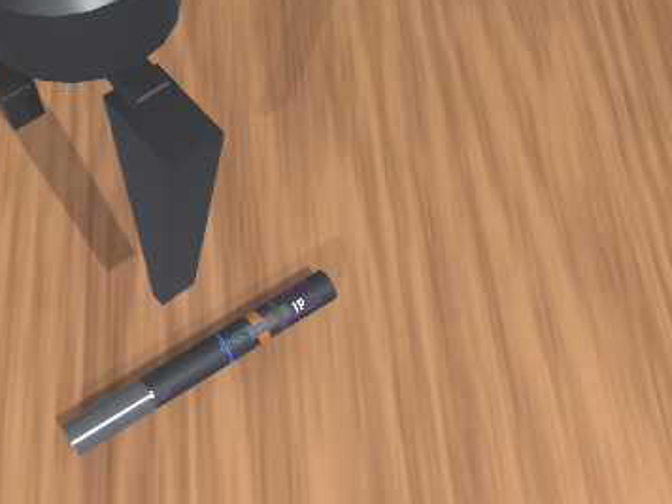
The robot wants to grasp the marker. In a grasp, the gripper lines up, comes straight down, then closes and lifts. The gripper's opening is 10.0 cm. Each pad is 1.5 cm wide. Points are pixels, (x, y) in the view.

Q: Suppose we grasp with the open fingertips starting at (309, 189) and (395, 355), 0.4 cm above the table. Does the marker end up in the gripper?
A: No
